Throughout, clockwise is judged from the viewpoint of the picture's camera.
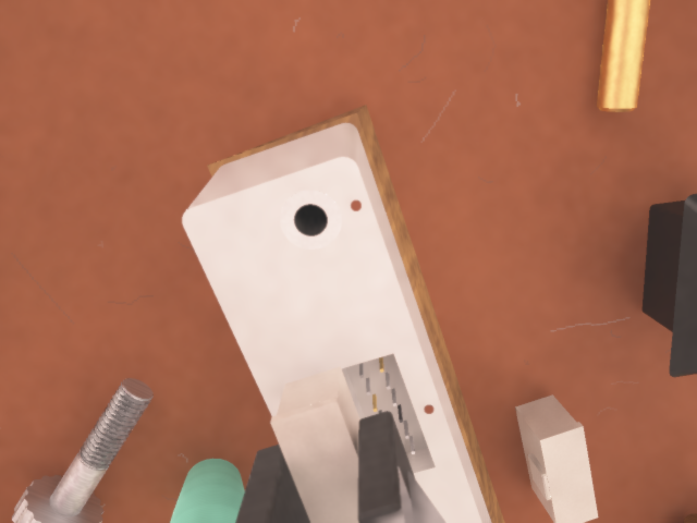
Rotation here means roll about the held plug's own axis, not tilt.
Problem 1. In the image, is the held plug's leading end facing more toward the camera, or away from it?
away

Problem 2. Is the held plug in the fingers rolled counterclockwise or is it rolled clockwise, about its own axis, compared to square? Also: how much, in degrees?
0 deg

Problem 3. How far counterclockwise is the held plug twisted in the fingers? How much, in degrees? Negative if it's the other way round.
0
